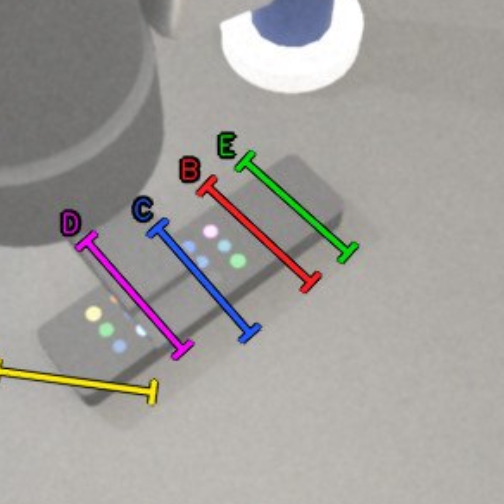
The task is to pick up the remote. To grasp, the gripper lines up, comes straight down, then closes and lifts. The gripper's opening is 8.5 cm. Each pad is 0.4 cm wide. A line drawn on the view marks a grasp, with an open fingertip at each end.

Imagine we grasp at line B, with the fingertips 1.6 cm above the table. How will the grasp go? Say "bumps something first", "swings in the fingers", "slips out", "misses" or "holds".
holds
